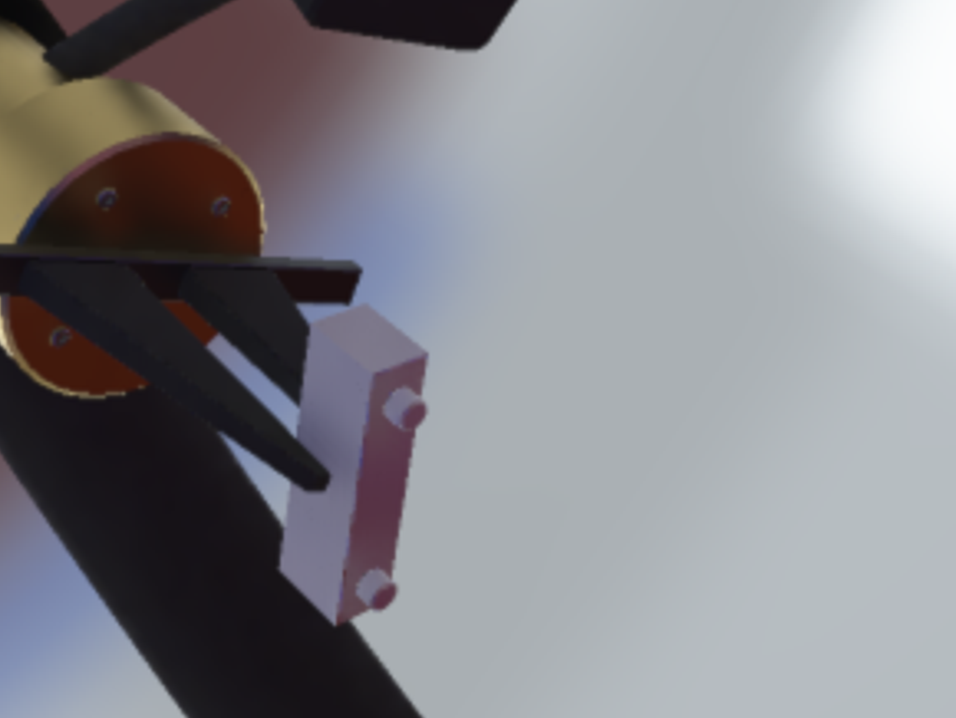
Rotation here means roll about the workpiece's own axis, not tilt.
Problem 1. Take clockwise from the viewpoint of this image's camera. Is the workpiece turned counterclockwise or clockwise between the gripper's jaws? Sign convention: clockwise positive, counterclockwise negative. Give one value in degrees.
-17
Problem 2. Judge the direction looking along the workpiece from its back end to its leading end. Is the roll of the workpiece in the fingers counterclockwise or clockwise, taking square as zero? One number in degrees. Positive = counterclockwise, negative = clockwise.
-17
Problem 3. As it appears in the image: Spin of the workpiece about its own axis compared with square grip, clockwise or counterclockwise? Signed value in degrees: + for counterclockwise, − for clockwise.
17
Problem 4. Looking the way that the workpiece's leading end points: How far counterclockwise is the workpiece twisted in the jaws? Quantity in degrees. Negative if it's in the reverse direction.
-17
